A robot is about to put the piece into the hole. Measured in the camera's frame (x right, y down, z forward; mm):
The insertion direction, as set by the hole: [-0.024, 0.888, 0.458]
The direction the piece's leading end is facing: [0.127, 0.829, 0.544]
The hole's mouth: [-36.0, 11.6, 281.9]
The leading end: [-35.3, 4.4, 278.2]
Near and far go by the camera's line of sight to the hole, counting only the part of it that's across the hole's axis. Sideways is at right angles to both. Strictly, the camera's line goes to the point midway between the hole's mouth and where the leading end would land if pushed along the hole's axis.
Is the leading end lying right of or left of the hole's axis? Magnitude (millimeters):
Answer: right, 0.4 mm
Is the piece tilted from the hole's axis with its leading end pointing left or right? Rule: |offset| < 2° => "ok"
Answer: right
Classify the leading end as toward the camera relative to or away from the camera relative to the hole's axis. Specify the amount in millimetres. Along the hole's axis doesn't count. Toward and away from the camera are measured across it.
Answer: toward, 0.1 mm
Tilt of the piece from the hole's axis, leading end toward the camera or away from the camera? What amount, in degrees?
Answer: away, 5°
